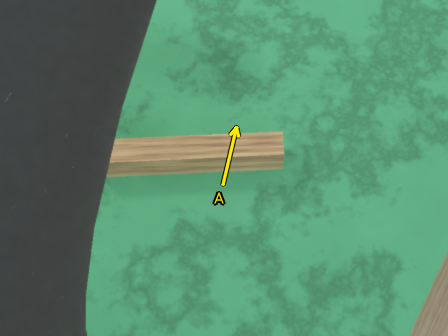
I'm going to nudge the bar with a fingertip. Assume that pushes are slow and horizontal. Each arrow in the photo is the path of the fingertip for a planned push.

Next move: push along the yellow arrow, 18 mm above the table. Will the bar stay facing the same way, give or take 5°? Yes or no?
No
